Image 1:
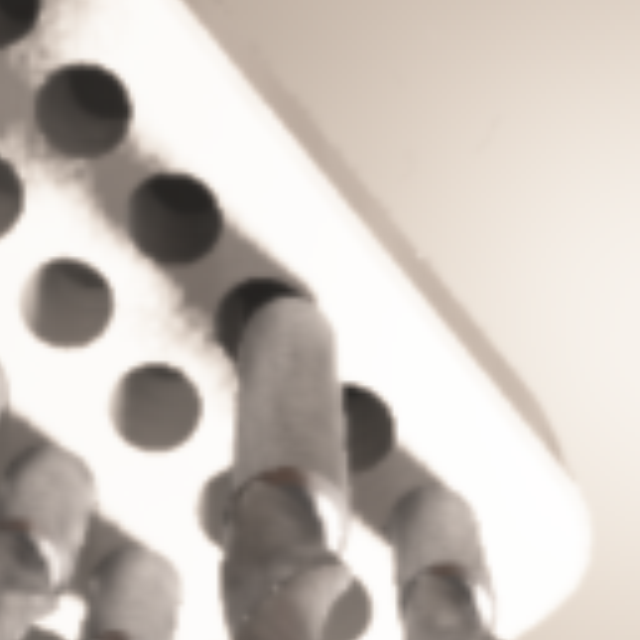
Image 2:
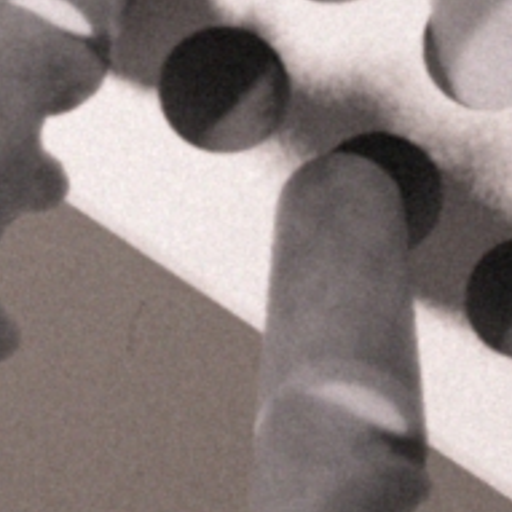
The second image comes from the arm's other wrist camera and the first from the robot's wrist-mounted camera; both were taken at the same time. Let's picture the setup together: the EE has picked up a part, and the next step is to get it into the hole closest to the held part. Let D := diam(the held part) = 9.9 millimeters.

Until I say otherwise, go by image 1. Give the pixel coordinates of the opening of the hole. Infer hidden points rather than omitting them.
(262, 324)

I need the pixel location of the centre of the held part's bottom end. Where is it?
(290, 341)

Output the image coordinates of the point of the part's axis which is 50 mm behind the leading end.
(287, 537)

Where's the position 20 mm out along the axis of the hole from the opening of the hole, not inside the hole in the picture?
(257, 379)

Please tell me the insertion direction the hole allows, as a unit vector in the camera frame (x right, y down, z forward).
[0.00, -0.18, 0.98]

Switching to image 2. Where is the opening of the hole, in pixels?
(378, 195)

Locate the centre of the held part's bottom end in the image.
(339, 213)

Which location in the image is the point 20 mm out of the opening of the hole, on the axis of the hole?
(386, 279)

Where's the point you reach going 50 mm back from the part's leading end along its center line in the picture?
(340, 456)

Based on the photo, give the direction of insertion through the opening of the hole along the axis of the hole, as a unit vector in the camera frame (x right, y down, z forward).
[0.00, -0.18, 0.98]

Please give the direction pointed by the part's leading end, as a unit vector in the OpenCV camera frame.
[0.02, -0.15, 0.99]

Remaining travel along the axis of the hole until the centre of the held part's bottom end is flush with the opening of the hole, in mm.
4.2 mm

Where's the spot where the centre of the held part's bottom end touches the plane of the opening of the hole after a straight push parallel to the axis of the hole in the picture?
(338, 197)

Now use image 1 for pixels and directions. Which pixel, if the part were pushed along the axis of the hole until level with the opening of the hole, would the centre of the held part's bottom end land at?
(290, 331)

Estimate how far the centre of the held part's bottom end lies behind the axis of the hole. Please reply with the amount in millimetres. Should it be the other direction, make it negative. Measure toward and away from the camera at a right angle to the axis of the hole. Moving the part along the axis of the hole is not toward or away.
0.5

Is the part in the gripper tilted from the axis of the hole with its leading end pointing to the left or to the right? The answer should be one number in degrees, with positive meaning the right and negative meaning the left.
0

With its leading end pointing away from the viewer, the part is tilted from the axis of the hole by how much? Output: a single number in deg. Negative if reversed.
-2

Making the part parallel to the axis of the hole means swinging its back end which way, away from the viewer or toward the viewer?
Toward

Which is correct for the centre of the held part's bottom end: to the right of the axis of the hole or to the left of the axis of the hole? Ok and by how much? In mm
Right, 3.0 mm

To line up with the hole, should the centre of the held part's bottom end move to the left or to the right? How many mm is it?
Left, 3.0 mm
